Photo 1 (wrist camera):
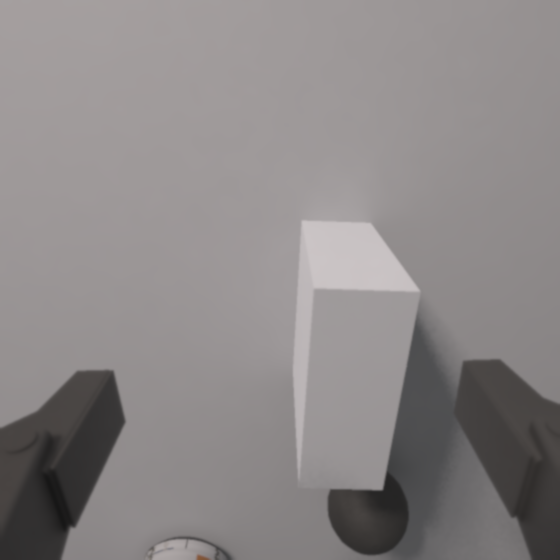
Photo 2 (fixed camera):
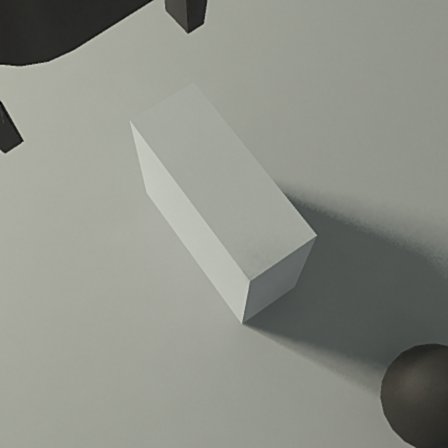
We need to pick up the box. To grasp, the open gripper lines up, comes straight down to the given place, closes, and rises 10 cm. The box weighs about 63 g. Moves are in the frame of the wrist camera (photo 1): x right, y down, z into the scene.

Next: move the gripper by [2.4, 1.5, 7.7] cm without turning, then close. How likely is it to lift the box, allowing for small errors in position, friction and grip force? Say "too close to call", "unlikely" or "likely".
likely

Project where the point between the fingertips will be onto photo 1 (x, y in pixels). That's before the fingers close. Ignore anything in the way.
[344, 376]

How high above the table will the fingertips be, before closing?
6.3 cm

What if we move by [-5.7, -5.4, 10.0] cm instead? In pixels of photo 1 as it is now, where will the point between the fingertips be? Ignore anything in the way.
[160, 215]

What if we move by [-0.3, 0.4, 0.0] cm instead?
[274, 408]

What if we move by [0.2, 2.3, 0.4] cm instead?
[294, 485]

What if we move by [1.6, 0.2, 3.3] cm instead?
[339, 369]

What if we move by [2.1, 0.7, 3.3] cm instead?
[357, 386]

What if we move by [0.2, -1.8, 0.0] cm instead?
[298, 310]

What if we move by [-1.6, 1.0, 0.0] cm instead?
[216, 436]

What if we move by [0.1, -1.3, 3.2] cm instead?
[288, 318]
